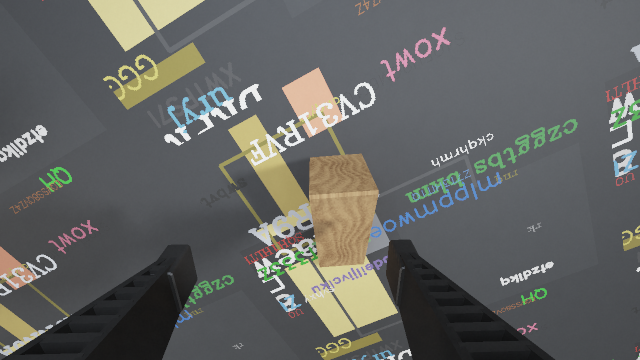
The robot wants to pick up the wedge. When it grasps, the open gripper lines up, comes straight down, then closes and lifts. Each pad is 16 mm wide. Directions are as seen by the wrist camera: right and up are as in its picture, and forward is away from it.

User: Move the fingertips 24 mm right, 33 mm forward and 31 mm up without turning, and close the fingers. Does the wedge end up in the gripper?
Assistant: Yes.

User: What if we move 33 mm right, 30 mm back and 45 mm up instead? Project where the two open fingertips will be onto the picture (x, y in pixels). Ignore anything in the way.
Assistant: (261, 141) and (516, 137)

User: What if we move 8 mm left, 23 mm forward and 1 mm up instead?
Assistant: (197, 246) and (359, 242)

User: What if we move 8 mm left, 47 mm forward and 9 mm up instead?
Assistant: (215, 223) and (353, 220)

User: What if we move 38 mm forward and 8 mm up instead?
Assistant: (225, 227) and (370, 224)

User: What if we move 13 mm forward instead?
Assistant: (206, 254) and (380, 250)
